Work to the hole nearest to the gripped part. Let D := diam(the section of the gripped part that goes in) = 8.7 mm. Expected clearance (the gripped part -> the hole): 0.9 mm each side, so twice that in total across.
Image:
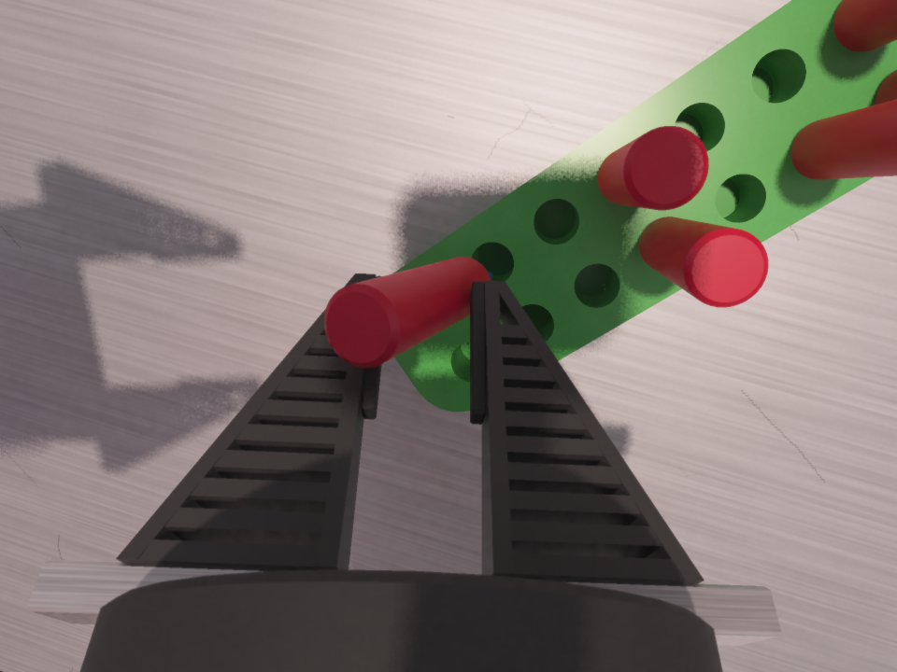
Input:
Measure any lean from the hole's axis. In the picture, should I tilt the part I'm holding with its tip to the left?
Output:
Yes

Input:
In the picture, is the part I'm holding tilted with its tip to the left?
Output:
No

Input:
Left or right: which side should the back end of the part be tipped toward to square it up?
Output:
Right

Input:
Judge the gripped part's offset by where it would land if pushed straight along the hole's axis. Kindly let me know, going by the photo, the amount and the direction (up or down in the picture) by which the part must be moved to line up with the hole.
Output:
Up, 2.7 mm

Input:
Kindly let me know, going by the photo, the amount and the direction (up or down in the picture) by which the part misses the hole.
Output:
Down, 2.7 mm

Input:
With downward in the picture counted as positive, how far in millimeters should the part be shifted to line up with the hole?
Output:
-2.7 mm
